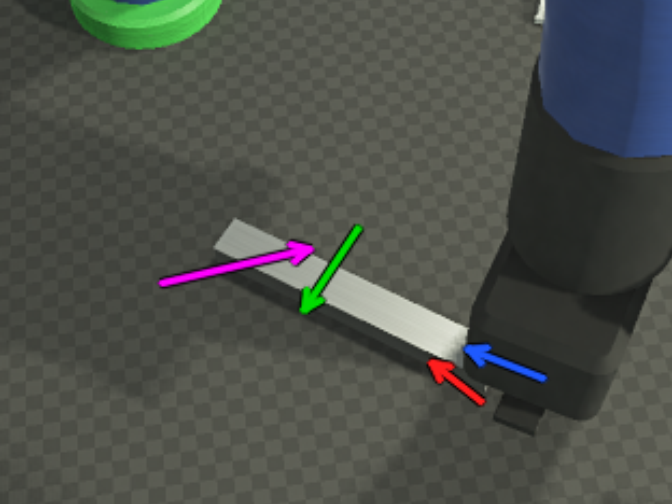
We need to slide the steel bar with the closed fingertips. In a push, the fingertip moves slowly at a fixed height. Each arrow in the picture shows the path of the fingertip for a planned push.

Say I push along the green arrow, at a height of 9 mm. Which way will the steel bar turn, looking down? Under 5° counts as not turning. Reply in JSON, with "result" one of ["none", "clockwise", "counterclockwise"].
{"result": "counterclockwise"}
